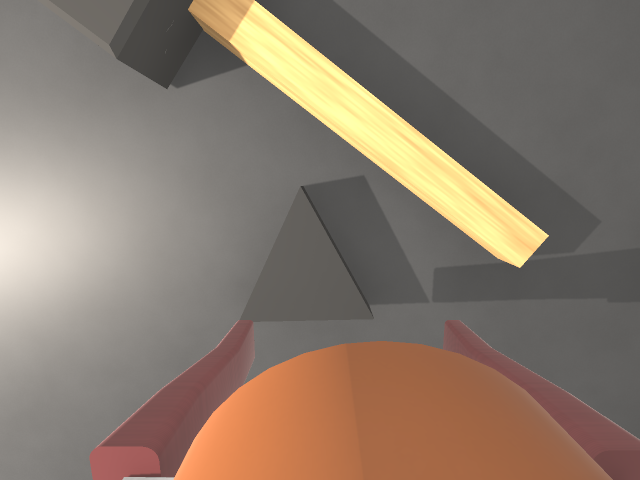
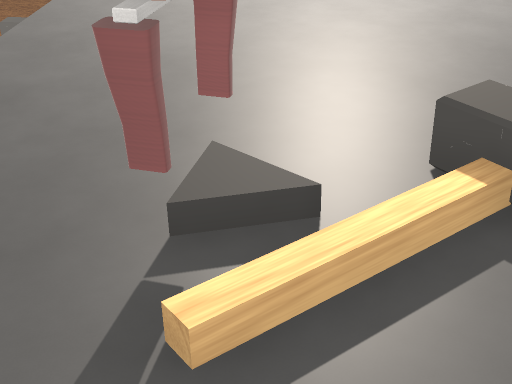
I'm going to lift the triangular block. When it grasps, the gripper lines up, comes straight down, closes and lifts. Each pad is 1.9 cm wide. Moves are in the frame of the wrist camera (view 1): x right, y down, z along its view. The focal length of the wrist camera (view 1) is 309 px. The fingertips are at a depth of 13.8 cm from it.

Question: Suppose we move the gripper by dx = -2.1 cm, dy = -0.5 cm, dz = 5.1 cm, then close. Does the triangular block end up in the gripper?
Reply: Yes

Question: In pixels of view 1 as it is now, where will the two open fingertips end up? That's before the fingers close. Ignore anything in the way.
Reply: (237, 305) and (375, 305)

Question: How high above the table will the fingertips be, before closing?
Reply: 0.7 cm

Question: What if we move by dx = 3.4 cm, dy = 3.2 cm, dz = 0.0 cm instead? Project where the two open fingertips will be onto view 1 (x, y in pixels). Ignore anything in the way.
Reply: (330, 410) and (520, 412)

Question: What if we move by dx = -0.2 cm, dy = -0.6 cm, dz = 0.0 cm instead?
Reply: (249, 326) and (438, 326)
